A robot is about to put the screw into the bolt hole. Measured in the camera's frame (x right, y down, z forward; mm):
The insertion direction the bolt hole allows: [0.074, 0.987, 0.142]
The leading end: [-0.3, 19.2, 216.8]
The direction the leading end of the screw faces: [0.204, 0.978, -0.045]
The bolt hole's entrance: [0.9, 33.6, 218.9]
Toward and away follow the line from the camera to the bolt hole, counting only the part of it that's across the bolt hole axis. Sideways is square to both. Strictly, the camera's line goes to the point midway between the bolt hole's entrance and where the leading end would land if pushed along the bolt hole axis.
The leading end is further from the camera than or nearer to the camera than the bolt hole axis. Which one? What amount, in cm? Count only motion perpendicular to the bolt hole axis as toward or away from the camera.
0.0 cm
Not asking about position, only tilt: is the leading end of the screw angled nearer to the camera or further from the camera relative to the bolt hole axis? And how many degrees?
nearer, 11 deg
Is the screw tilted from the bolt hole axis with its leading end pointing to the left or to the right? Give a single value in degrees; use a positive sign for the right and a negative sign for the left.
7
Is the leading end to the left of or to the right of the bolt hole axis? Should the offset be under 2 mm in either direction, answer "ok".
ok
